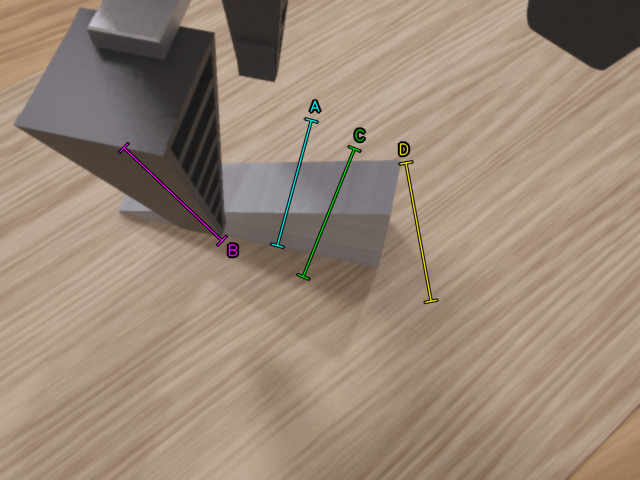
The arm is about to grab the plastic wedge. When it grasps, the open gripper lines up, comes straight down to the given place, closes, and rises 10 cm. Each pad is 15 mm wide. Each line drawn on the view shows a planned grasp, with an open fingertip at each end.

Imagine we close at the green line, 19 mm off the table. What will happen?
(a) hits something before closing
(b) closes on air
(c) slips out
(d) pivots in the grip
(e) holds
e
